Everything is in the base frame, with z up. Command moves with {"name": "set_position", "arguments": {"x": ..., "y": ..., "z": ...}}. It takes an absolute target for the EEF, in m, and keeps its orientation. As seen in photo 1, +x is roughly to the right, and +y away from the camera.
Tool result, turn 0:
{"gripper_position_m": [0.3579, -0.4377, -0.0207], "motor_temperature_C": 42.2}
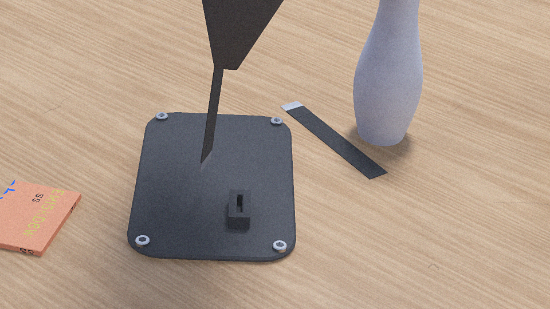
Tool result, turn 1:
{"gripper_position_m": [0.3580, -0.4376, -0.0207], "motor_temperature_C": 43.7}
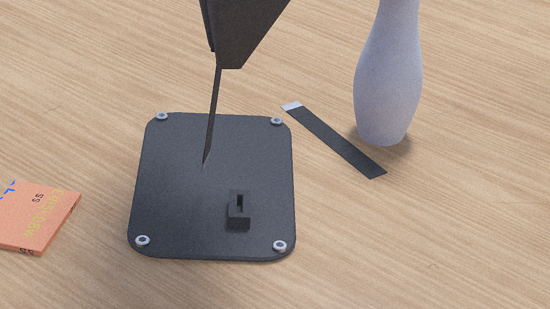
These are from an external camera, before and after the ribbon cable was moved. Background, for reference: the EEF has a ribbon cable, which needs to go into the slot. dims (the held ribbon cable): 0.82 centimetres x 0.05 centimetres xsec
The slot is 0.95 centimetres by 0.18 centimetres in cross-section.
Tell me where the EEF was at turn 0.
[0.3579, -0.4377, -0.0207]
